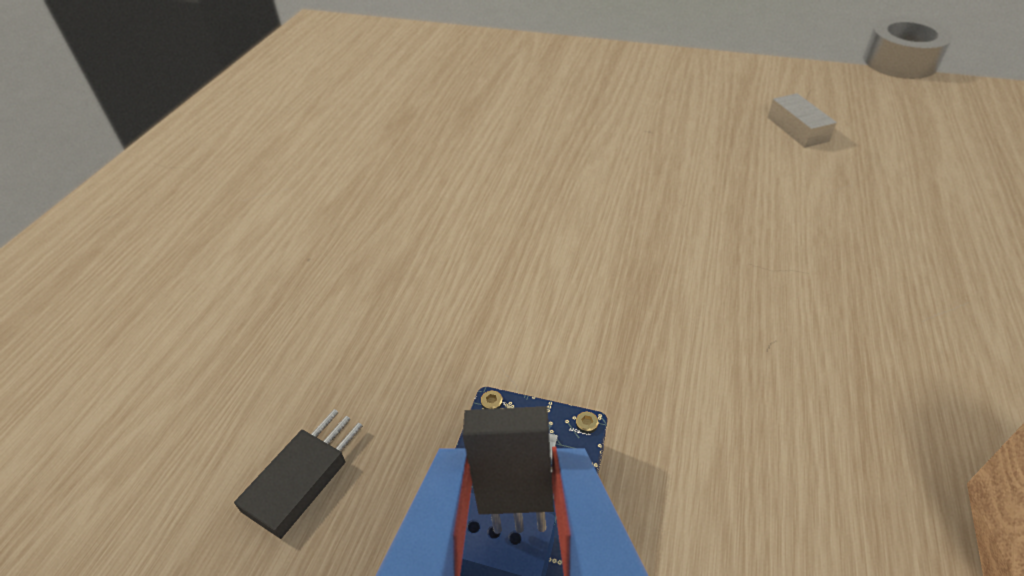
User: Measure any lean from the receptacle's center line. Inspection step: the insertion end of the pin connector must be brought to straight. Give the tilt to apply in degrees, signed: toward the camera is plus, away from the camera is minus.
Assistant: -7°
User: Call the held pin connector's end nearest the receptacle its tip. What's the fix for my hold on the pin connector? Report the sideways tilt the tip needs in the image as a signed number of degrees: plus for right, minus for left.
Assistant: -2°
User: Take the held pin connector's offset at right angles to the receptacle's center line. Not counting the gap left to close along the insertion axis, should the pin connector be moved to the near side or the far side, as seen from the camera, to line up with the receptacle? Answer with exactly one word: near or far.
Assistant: far
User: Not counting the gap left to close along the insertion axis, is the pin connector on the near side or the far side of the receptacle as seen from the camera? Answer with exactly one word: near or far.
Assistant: near
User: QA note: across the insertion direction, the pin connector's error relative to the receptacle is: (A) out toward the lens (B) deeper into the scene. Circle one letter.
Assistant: A
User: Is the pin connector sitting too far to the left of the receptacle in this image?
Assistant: No
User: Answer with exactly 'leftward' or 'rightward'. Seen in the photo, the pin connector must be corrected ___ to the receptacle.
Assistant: leftward
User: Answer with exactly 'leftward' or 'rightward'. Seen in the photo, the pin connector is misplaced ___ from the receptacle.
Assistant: rightward
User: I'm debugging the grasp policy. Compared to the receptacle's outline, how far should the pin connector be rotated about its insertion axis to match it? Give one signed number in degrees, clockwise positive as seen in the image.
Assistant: 16°
